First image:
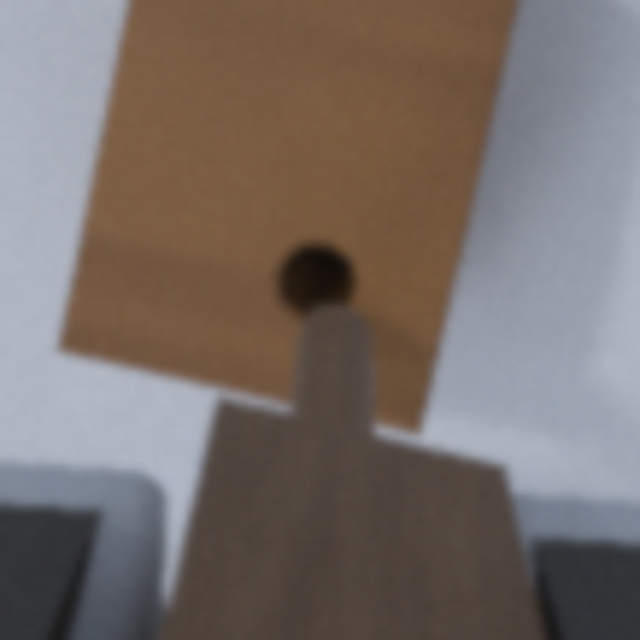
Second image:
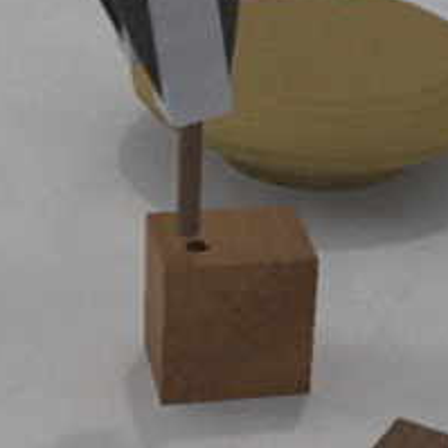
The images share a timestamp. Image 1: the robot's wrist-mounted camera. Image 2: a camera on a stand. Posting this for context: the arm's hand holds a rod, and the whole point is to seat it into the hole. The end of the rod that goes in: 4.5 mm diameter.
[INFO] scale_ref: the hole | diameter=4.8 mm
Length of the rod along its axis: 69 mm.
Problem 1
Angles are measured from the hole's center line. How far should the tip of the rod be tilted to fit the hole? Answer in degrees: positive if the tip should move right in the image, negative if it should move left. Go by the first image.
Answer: +3°
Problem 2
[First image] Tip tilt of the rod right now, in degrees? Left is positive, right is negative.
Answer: +3°
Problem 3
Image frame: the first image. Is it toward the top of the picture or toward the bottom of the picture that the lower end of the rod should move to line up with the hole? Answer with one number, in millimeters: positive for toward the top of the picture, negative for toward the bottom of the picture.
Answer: +2.7
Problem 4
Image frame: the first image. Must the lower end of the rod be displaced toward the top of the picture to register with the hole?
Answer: Yes
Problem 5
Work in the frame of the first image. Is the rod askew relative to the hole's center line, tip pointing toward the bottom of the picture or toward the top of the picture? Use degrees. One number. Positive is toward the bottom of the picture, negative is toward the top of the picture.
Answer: -1
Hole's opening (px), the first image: (317, 282)
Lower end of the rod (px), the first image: (335, 341)
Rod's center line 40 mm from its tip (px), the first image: (326, 571)
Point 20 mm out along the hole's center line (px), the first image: (289, 354)
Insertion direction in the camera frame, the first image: [0.10, -0.11, 0.99]
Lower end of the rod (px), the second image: (188, 231)
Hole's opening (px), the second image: (197, 245)
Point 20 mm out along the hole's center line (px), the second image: (200, 154)
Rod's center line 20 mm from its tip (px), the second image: (190, 141)
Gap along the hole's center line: 4.4 mm
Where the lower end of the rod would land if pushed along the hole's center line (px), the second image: (187, 250)
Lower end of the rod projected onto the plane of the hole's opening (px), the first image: (340, 325)
